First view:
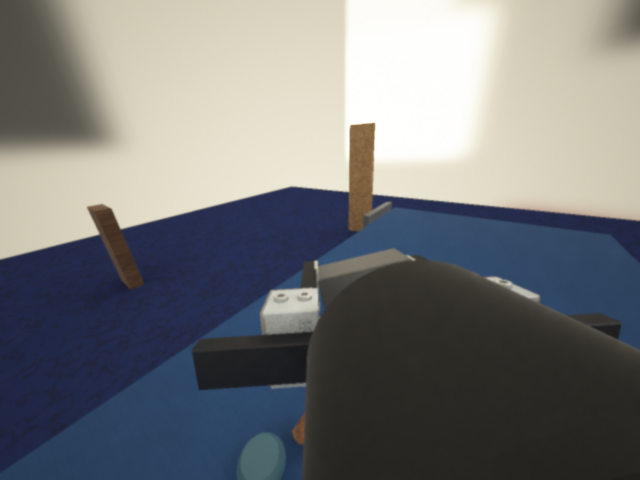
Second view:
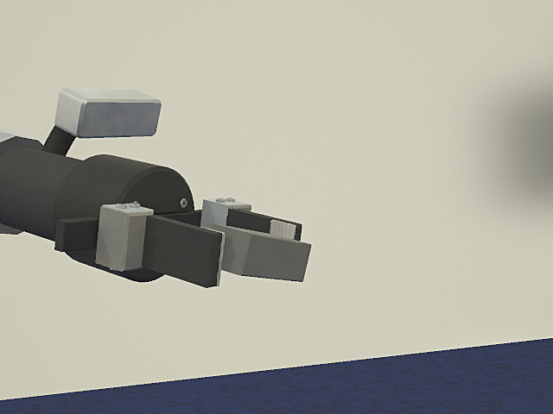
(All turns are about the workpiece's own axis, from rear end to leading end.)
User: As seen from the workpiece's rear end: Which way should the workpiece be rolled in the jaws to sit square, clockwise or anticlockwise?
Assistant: clockwise

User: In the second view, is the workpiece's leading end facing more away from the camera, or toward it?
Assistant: toward

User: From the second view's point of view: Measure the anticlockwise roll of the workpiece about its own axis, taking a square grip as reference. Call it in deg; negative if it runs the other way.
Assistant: -10

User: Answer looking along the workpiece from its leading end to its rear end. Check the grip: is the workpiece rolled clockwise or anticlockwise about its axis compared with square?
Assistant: clockwise

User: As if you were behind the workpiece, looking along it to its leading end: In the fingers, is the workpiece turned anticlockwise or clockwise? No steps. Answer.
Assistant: anticlockwise

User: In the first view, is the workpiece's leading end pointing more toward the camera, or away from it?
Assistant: away
